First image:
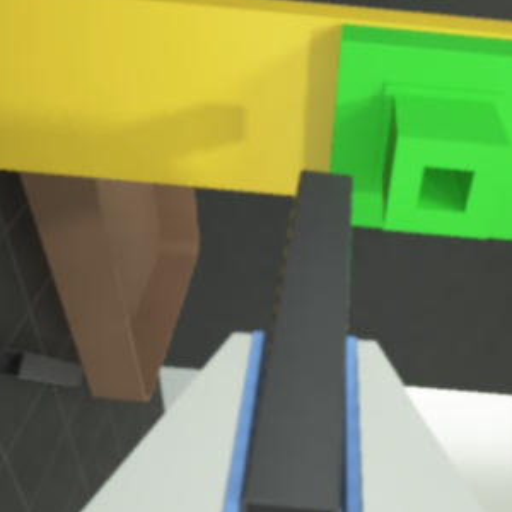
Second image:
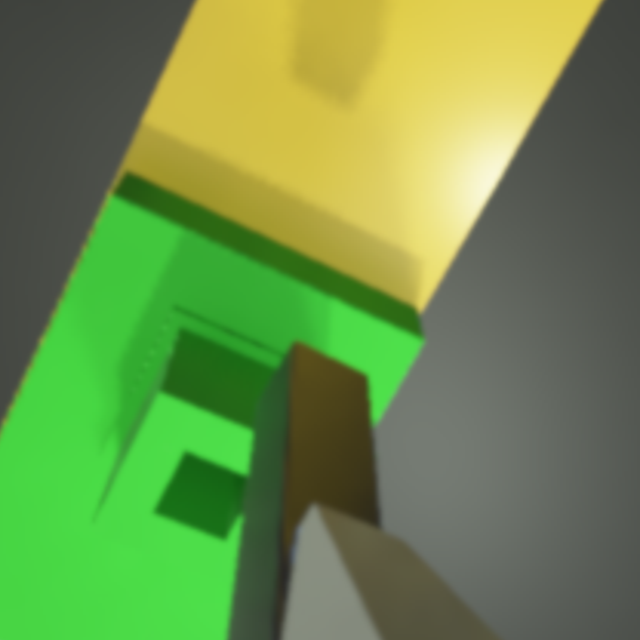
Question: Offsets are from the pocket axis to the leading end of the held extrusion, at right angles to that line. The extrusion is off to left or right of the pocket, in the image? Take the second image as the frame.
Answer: Right
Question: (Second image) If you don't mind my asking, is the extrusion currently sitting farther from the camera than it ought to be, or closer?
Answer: closer
